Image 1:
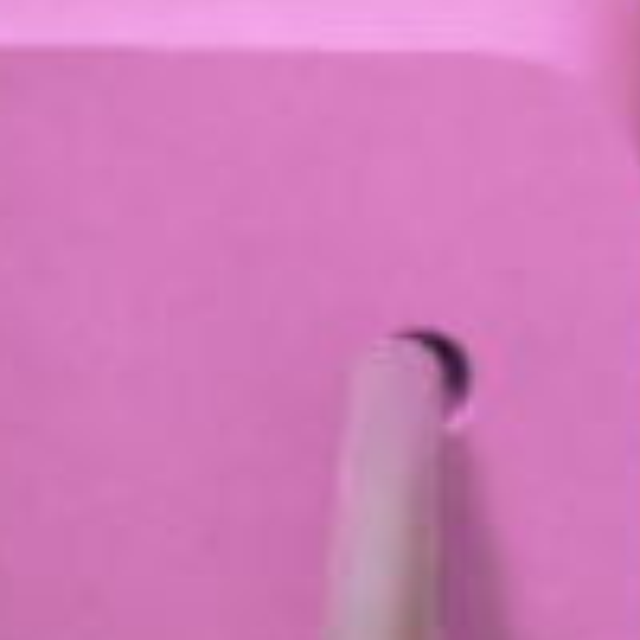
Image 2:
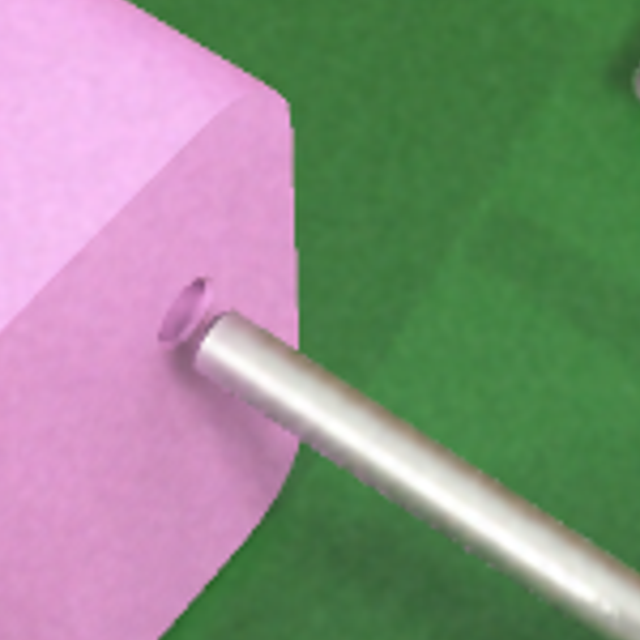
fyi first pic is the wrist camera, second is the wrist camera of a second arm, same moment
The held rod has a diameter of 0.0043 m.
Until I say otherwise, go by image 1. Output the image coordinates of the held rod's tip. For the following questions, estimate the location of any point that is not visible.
x=398, y=378
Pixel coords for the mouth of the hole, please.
x=421, y=384
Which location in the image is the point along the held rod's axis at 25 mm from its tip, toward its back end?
x=377, y=626
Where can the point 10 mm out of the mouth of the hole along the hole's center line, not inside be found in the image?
x=405, y=456
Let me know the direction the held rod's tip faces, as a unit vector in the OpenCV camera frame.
[0.05, -0.17, 0.98]
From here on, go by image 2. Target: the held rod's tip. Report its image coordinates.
x=209, y=335
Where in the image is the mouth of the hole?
x=186, y=313
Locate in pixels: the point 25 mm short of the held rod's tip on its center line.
x=563, y=569
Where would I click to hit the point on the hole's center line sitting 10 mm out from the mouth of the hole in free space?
x=315, y=400
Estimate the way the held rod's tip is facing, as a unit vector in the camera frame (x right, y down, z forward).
[-0.80, -0.52, 0.31]
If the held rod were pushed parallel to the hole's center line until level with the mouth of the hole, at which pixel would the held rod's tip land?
x=175, y=313
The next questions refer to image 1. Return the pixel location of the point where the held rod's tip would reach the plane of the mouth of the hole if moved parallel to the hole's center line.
x=403, y=360
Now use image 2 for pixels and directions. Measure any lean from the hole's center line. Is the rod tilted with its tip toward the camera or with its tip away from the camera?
It's tilted 5.0° with its tip toward the camera.
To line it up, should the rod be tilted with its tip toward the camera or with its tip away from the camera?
Tilt it 5.0° with its tip away from the camera.
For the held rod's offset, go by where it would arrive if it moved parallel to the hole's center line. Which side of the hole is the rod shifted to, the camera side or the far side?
The camera side, 1 mm.
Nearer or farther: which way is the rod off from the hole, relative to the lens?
Nearer
